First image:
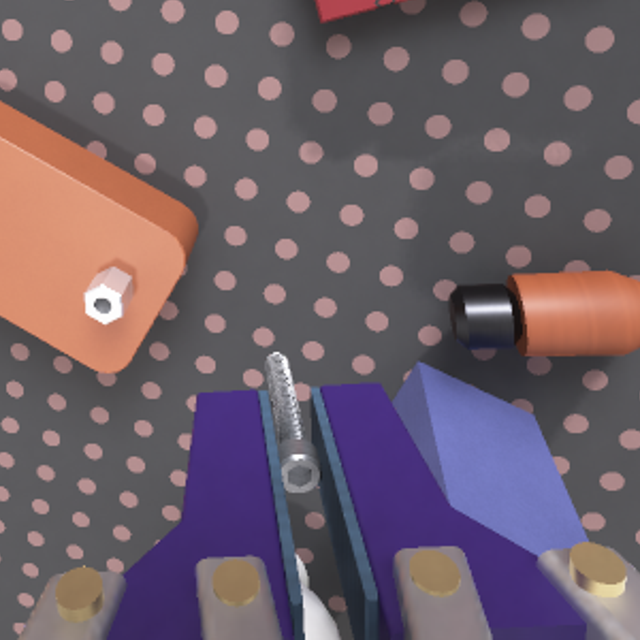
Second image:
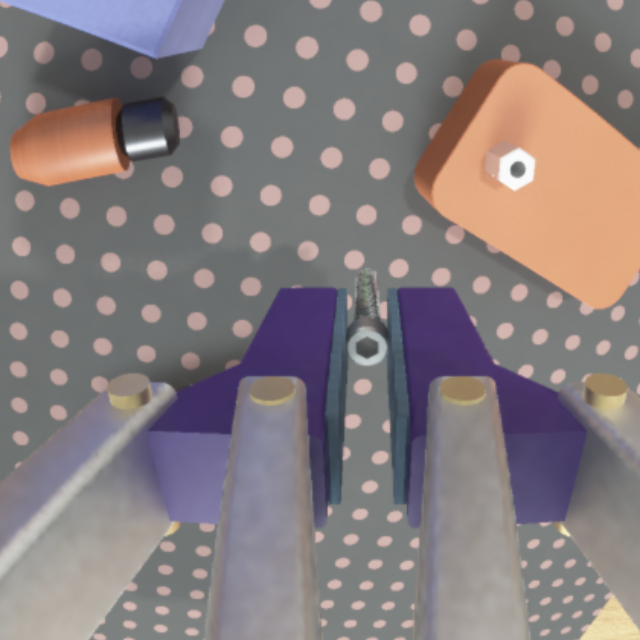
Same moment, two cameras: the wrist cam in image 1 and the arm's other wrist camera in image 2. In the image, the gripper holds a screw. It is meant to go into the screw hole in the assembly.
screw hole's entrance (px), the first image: (103, 305)
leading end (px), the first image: (276, 362)
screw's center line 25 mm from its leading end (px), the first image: (299, 474)
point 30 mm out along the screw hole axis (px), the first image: (55, 386)
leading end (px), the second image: (367, 278)
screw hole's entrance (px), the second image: (517, 169)
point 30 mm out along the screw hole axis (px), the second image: (578, 204)
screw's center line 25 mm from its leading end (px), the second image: (367, 346)
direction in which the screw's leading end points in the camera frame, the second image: [0.00, -0.42, 0.91]
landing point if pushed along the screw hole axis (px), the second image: (339, 220)
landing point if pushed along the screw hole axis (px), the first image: (286, 267)
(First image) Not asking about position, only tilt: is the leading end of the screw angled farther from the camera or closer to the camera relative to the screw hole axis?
farther
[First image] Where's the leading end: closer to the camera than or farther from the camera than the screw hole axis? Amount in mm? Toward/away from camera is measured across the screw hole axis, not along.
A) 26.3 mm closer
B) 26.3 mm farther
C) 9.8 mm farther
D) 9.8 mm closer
A
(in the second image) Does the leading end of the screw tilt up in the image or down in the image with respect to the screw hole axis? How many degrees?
0 degrees
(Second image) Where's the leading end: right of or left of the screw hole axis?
left
